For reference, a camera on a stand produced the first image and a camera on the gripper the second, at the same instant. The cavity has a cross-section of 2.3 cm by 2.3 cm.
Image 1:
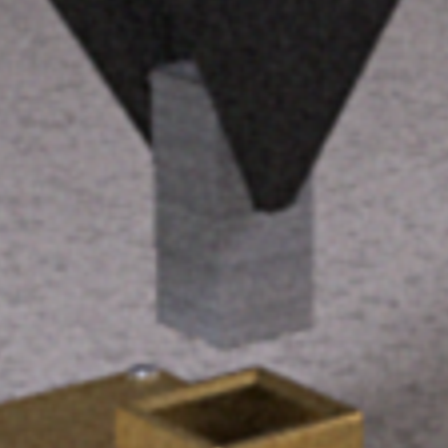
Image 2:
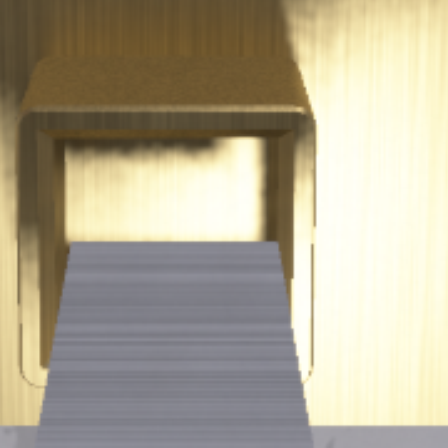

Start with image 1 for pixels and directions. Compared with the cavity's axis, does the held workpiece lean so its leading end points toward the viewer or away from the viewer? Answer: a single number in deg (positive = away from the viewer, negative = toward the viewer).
0.0
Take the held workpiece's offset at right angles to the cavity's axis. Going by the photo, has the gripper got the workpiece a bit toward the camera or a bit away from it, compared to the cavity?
A bit toward the camera, 1 mm.
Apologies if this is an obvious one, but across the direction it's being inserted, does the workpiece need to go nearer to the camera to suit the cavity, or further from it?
further
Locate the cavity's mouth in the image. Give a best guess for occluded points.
(239, 407)
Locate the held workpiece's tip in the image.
(235, 326)
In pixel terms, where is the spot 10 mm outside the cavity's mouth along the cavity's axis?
(238, 349)
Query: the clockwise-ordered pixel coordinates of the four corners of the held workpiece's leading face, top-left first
(160, 323), (247, 302), (310, 328), (222, 351)
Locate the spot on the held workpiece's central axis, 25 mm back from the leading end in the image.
(233, 178)
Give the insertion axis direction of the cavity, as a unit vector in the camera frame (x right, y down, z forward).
[0.01, 0.97, 0.22]
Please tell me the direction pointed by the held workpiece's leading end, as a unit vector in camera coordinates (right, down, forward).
[0.01, 0.97, 0.22]
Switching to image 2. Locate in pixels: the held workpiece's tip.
(174, 335)
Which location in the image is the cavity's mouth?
(166, 251)
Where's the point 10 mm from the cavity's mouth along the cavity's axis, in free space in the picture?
(165, 300)
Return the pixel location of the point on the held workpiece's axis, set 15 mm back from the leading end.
(174, 435)
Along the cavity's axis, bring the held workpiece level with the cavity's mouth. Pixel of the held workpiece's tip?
(174, 261)
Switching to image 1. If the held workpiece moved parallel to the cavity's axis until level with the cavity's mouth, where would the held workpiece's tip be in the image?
(236, 409)
